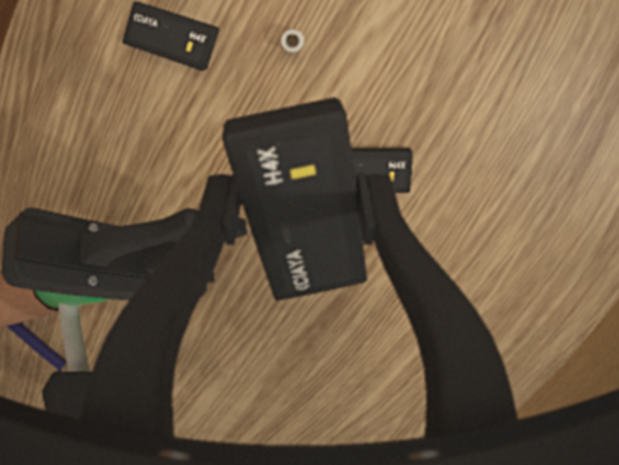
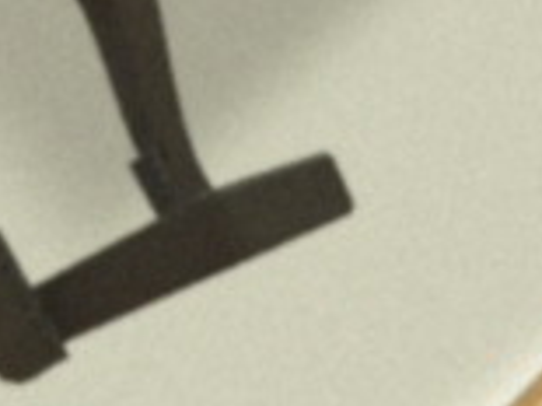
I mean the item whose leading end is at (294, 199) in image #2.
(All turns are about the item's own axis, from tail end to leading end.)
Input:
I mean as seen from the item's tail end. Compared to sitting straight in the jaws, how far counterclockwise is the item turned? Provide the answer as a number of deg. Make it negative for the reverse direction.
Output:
7
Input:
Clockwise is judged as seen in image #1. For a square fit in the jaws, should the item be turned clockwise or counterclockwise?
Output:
Clockwise
